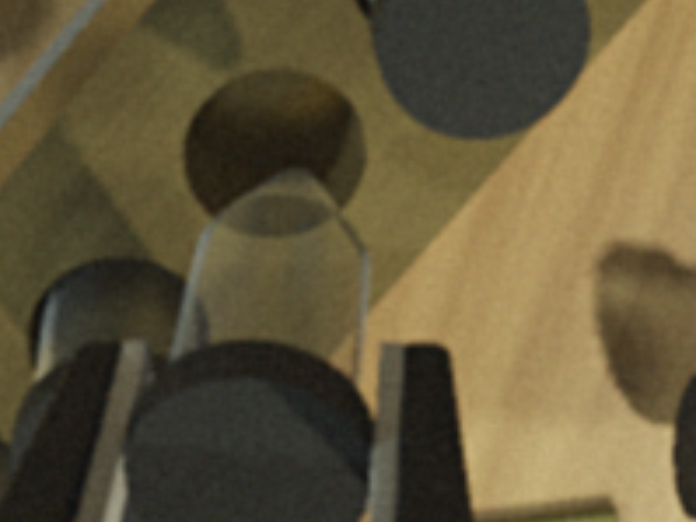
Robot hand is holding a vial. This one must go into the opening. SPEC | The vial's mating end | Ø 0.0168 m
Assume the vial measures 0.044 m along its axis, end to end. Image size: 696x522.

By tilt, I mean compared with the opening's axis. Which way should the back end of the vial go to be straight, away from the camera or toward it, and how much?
Toward the camera, 6 degrees.
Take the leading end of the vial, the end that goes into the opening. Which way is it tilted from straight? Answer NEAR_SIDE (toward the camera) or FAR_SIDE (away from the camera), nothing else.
NEAR_SIDE
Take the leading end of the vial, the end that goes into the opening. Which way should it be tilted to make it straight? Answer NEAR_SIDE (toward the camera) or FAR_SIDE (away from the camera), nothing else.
FAR_SIDE
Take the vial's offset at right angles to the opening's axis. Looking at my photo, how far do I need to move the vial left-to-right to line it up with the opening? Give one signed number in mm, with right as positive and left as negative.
-1.5 mm
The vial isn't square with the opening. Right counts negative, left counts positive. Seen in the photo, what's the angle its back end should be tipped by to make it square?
-11°
